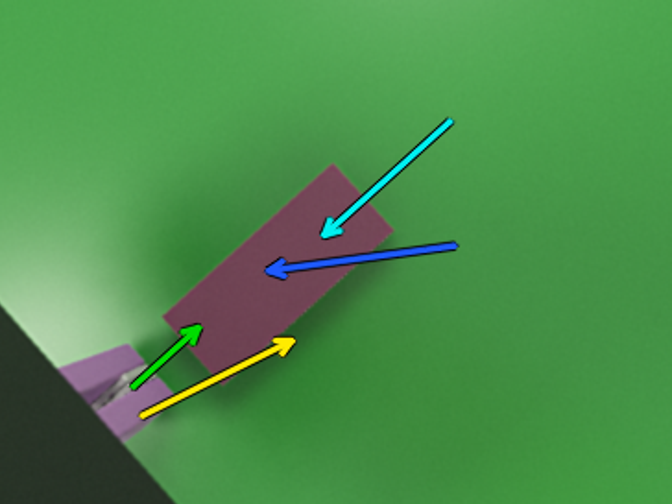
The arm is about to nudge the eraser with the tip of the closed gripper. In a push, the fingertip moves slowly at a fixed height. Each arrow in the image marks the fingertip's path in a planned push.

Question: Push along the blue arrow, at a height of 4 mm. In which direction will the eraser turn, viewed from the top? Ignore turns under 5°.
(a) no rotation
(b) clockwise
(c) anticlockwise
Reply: c
